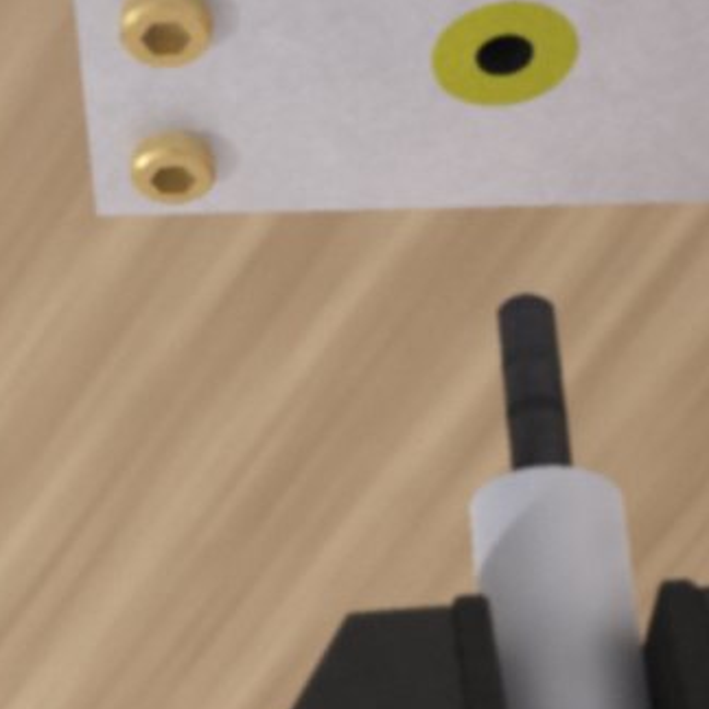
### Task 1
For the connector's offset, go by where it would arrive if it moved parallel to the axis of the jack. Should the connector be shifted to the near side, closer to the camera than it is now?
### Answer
Yes
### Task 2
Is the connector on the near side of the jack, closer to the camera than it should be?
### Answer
No
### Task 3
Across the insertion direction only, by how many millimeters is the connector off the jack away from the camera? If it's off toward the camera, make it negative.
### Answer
+7.4 mm
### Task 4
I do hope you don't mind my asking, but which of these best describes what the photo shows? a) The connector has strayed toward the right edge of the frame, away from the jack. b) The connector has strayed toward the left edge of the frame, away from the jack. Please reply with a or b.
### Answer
b
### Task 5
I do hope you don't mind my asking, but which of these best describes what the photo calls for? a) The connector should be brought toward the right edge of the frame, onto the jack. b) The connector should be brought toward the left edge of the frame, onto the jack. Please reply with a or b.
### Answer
a
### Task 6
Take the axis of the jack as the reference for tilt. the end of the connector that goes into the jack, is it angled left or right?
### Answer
right
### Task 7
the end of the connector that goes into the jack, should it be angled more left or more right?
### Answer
left
